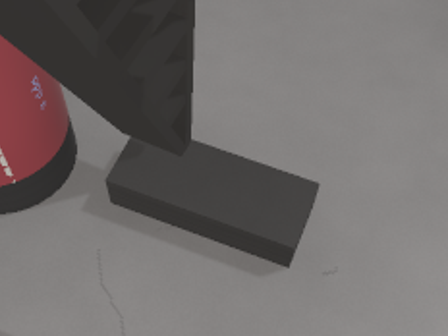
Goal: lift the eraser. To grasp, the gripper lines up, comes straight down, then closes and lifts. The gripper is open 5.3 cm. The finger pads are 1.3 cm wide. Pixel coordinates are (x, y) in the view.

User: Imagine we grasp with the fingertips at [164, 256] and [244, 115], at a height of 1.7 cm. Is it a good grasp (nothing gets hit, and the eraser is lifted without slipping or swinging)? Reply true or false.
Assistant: false
